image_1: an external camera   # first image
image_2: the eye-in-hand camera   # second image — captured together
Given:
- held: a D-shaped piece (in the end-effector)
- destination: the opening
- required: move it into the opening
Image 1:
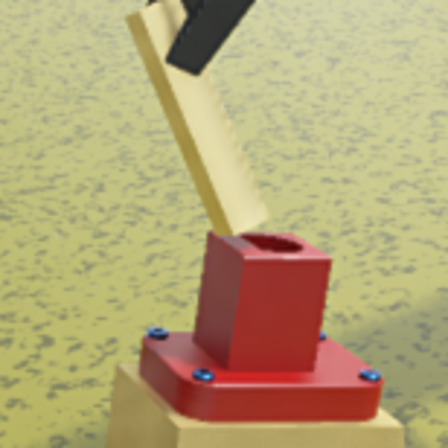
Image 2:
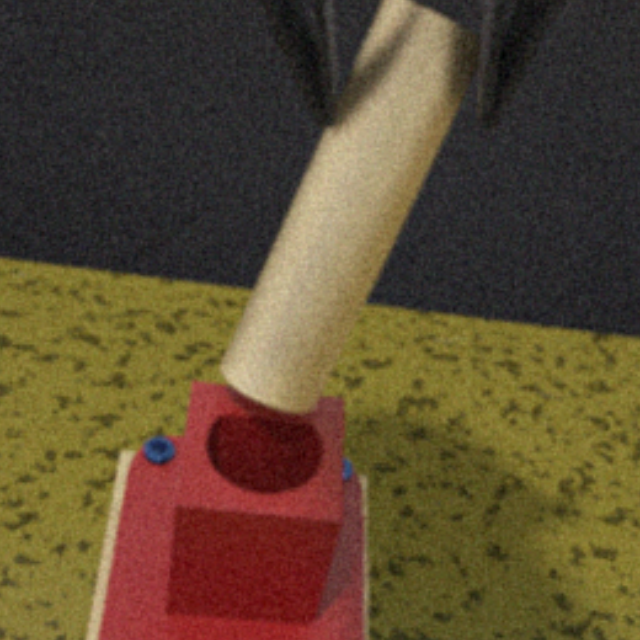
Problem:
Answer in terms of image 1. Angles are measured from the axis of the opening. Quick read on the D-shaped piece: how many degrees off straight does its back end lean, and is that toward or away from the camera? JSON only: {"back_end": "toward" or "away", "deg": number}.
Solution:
{"back_end": "away", "deg": 4}

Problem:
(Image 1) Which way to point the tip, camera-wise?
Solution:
Away from the camera.

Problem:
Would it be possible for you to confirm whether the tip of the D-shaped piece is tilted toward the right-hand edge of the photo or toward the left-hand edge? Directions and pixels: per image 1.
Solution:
It is tilted toward the right-hand edge.

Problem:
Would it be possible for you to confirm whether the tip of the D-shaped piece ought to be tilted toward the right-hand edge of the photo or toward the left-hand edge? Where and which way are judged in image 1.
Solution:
It ought to be tilted toward the left-hand edge.

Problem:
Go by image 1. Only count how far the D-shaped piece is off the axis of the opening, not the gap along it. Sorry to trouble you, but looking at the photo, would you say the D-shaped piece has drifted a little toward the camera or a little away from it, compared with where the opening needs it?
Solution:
toward

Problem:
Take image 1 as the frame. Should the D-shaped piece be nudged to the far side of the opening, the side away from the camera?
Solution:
Yes

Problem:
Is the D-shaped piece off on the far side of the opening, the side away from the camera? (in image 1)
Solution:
No

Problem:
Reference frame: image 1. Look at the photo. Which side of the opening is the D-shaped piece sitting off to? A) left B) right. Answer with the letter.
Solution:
A
